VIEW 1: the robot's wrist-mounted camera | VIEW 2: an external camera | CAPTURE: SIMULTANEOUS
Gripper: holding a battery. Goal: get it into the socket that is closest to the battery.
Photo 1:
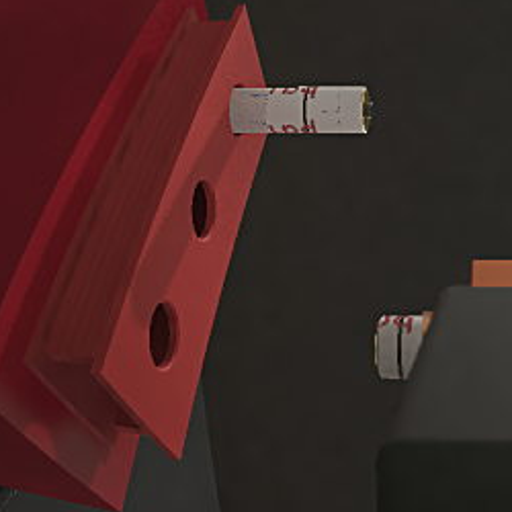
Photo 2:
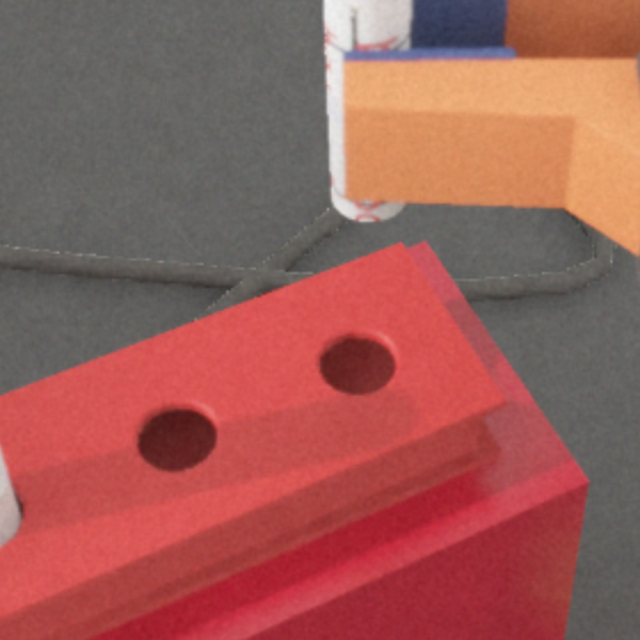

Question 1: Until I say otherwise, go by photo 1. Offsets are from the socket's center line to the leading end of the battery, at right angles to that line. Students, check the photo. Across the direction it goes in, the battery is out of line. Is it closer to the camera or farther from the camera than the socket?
Closer

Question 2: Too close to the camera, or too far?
Too close.

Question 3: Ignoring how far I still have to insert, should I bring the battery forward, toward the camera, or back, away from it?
I should bring it back.
